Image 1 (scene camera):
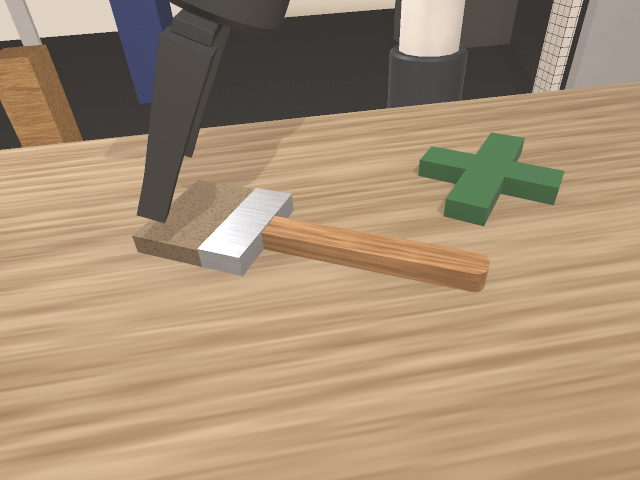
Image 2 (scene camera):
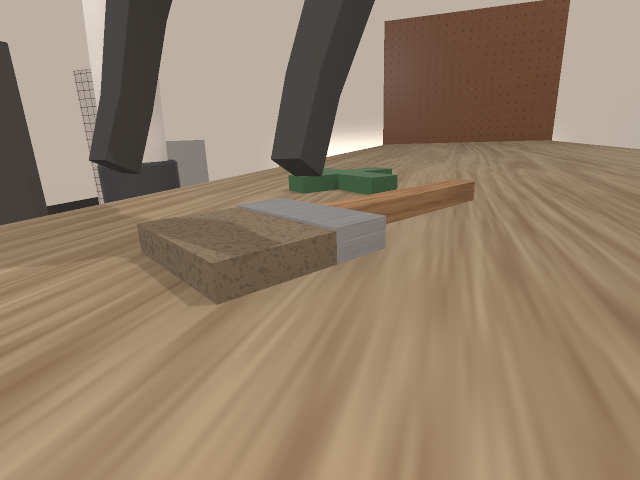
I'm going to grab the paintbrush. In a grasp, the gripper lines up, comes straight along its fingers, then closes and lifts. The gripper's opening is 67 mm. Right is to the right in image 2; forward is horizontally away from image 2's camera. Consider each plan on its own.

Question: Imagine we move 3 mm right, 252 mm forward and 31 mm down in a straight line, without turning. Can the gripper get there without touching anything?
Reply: No.

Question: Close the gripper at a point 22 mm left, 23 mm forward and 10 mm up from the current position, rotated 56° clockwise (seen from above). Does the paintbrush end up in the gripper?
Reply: No

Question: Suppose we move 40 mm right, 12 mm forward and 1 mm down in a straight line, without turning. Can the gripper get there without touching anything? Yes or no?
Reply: Yes

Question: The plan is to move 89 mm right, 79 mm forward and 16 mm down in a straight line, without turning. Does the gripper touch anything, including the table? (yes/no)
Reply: no

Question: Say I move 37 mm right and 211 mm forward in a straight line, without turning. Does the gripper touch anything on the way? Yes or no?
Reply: No
